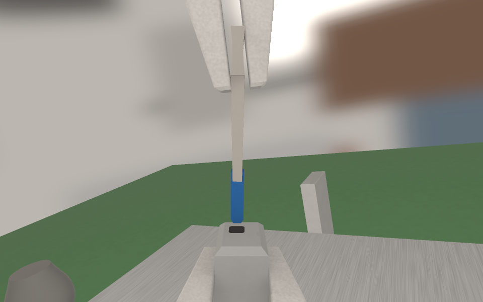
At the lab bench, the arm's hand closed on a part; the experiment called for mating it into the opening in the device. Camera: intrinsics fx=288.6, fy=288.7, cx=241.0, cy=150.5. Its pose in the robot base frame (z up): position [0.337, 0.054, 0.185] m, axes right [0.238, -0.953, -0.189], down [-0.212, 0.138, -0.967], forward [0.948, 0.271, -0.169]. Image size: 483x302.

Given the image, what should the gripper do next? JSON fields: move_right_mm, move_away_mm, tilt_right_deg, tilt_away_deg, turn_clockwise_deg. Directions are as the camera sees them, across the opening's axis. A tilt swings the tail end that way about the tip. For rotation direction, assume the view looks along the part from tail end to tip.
{"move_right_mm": -0.2, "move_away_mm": 0.0, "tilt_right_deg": 0, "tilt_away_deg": 0, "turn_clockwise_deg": 0}

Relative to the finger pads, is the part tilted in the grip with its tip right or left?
Left

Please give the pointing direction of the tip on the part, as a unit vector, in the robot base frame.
[-0.04, 0.19, -0.98]

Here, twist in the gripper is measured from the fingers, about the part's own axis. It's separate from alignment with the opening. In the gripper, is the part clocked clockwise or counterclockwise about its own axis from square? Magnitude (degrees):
Hard to tell from this view: probably between 31.0 degrees clockwise and 6.0 degrees counterclockwise. A closer look or another angle would help.
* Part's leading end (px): (237, 221)
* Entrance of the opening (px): (236, 229)
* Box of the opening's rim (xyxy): [229, 226, 243, 232]
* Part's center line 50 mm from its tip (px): (237, 66)
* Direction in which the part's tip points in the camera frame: [-0.01, 0.98, 0.18]
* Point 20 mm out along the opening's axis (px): (236, 171)
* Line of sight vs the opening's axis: 64.4 degrees
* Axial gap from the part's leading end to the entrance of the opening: 3 mm
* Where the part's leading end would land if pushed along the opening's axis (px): (237, 229)
